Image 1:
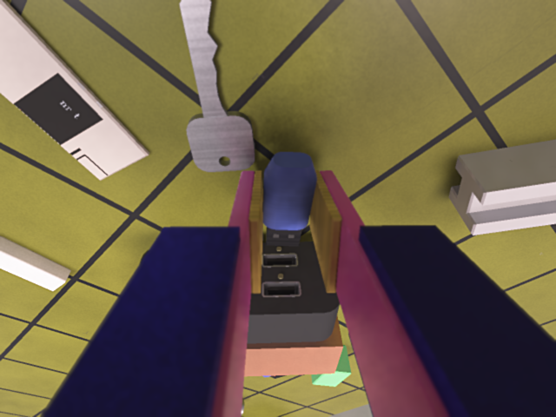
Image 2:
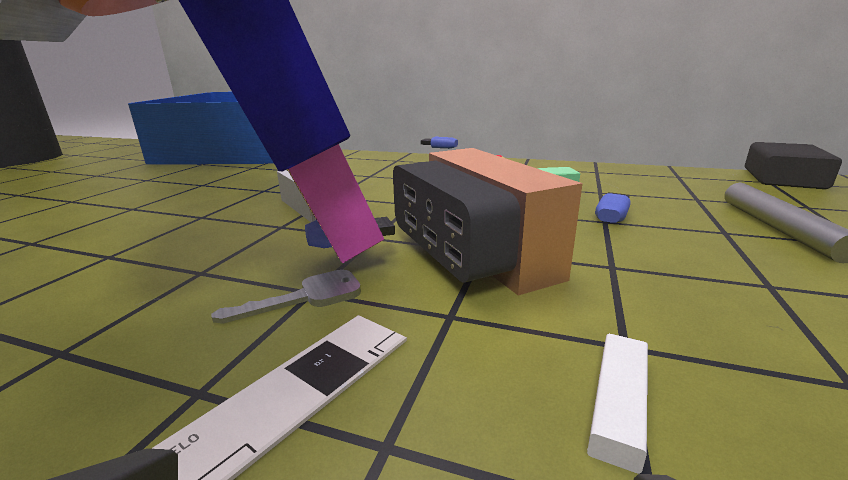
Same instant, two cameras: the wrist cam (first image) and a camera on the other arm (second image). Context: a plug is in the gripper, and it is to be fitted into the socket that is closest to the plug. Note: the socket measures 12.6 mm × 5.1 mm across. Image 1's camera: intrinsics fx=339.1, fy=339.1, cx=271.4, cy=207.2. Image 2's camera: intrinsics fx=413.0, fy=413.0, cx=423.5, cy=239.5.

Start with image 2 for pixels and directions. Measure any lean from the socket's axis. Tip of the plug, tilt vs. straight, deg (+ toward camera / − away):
2°
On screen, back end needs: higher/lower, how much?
Lower, 4°
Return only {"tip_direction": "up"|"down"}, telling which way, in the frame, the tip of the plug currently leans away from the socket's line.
{"tip_direction": "down"}
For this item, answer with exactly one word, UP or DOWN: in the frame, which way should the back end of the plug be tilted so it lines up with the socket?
DOWN
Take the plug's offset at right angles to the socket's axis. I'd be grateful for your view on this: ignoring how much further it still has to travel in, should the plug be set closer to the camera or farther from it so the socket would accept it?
closer
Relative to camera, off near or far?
Far
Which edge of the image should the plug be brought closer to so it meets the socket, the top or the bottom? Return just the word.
top
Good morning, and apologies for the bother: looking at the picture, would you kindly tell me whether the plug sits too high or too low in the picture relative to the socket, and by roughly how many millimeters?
Too low, by 0.8 mm
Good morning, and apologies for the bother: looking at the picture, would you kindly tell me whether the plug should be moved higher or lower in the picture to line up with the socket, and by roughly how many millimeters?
Higher, by 0.8 mm
